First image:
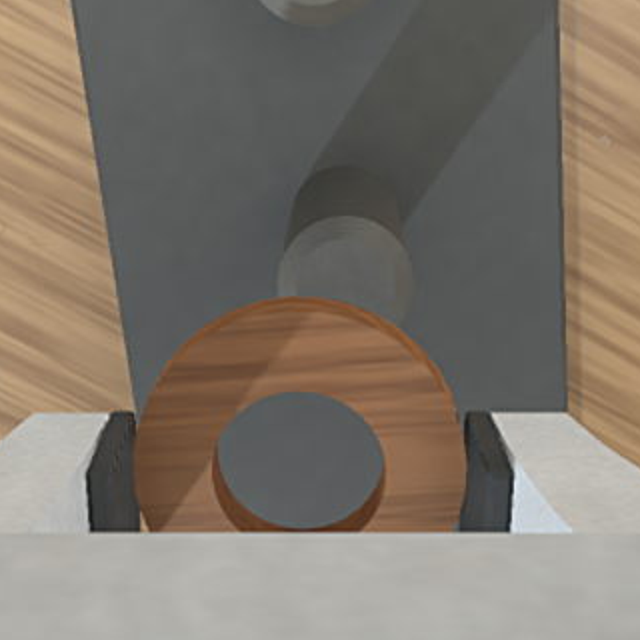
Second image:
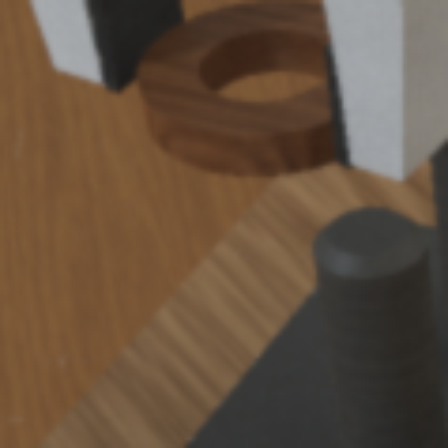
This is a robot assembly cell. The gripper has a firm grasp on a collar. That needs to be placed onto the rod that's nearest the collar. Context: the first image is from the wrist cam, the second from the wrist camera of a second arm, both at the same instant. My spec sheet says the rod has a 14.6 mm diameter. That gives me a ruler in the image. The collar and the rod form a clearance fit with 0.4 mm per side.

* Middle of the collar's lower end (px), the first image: (301, 452)
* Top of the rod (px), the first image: (345, 289)
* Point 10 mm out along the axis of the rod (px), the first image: (345, 312)
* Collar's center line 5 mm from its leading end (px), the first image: (299, 472)
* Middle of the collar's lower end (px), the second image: (273, 107)
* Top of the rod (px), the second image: (368, 230)
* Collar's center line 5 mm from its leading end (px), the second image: (266, 69)
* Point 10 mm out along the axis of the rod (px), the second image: (360, 163)
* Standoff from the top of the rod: 22.6 mm
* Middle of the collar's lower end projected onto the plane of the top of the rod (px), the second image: (297, 264)
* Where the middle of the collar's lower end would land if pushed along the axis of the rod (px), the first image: (306, 380)
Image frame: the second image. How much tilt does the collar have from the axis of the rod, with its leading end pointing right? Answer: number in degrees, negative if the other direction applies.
+0.6
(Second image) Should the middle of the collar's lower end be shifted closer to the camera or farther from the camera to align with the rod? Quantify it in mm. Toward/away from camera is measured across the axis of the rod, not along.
5.6 mm farther
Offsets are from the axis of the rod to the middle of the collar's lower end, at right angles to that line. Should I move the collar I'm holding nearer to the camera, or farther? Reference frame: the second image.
I should move it farther.
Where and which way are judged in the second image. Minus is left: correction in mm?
9.4 mm
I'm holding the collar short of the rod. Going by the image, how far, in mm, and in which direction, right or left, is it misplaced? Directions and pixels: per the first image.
3.8 mm, left
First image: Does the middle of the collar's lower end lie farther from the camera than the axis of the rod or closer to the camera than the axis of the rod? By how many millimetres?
10.2 mm farther
